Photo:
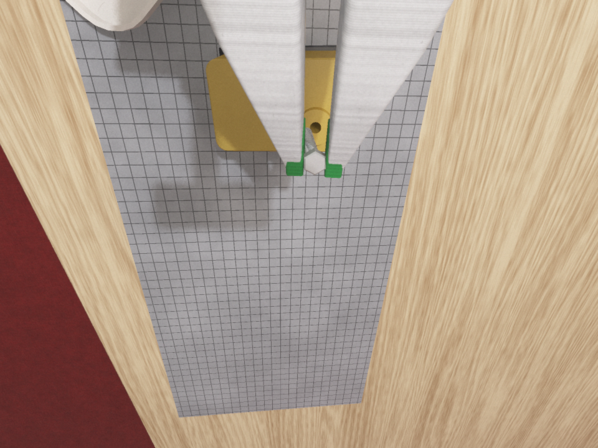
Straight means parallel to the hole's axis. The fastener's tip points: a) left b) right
a

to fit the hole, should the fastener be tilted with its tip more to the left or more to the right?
right

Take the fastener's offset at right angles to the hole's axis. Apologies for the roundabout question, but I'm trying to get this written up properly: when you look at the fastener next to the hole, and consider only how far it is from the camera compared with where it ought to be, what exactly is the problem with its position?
It's too close to the camera

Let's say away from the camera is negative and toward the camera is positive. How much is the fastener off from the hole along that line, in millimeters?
+5 mm

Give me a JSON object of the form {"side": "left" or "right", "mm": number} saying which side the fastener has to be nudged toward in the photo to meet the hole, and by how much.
{"side": "right", "mm": 4}

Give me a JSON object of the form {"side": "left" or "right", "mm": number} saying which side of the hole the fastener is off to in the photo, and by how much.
{"side": "left", "mm": 4}
